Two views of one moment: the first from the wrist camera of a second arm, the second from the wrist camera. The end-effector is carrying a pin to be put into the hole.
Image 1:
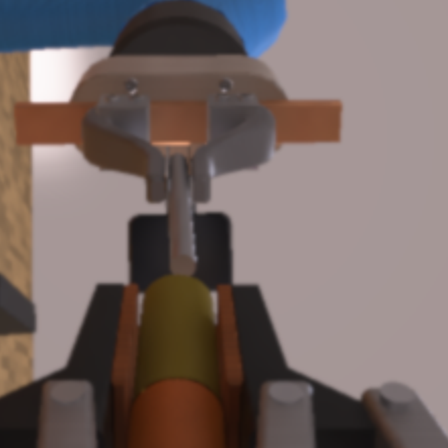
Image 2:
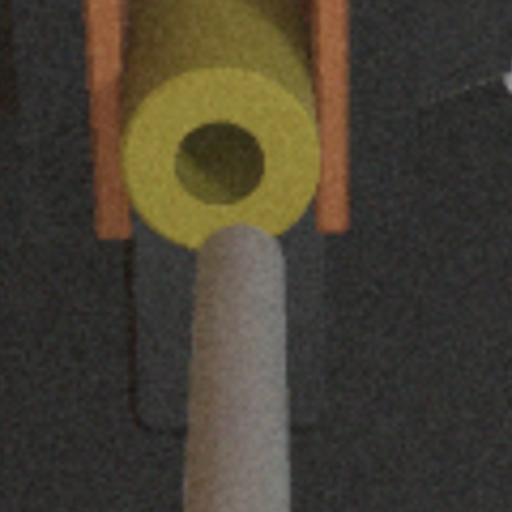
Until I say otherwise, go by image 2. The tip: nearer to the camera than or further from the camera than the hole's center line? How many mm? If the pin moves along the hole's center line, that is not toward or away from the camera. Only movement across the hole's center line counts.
0 mm
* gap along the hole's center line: 17 mm
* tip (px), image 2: (239,264)
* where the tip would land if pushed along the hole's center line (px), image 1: (183,305)
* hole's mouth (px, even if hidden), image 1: (177,306)

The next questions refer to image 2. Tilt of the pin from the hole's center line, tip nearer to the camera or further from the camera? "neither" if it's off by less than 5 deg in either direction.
neither
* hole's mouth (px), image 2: (219,164)
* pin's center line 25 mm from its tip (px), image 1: (180,219)
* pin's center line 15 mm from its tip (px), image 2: (238,373)
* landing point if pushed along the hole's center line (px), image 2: (236,165)
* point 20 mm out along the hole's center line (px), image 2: (222,285)
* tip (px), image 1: (183,266)
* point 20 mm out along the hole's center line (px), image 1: (177,259)
